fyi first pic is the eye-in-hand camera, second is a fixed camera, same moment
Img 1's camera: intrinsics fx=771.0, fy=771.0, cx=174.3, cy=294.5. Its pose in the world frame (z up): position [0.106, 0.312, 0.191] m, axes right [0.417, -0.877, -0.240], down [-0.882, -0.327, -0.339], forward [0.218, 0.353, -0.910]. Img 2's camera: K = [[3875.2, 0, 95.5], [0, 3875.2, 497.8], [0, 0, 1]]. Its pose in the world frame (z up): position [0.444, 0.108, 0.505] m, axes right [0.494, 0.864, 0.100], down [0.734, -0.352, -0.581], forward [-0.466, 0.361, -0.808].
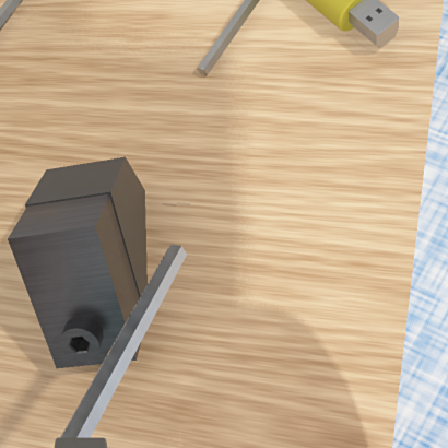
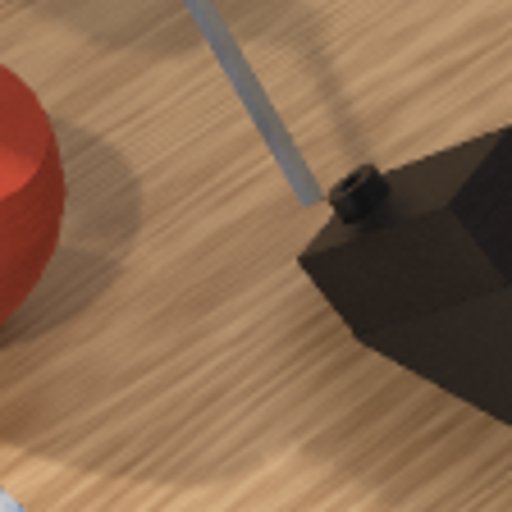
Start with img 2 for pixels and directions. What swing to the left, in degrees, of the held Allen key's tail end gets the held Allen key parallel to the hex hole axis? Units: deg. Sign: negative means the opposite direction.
+8

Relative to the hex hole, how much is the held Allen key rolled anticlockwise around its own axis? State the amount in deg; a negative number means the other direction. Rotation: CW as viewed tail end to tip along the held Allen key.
-12

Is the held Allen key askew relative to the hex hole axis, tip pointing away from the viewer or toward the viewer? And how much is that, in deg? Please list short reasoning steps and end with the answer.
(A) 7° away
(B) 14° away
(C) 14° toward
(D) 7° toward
If it were straight, the held Allen key would be seen about 75° from end-on
It's seen about 82° from end-on
Its tail end leans 82 - 75 = 7° away from the viewer, so its tip points toward the viewer
So: D

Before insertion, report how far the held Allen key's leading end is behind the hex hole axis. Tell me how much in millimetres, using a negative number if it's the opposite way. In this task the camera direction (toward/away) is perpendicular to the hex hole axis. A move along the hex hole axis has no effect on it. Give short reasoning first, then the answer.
Img 2: tip at x=314, y=202, hex hole at x=350, y=182
Img 1: tip at x=176, y=252, hex hole at x=79, y=344
Let g be the gap along the axis, d the offset away from img 2's camera, and s the offset to the right in img 2
s ≈ -6.4 mm
In img 2 it looks 0.9 mm out along the axis: 0.97 g + 0.26 d = 0.9
In img 1 it looks -24.1 mm out along the axis: 0.64 g + 0.76 d - 0.1 s = -24.1
Solving: g = 12.5 mm, d = -43.1 mm
So: -43.1
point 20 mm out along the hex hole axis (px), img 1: x=59, y=399
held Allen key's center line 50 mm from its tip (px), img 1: x=83, y=422
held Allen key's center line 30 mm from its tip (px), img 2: x=217, y=34
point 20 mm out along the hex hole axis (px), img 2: x=277, y=89
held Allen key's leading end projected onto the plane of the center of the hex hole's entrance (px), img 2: x=362, y=263
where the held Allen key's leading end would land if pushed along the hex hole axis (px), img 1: x=183, y=223

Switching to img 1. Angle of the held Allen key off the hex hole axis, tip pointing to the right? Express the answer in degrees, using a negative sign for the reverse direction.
+9

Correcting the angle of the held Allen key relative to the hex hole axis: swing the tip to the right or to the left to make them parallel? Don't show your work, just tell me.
left
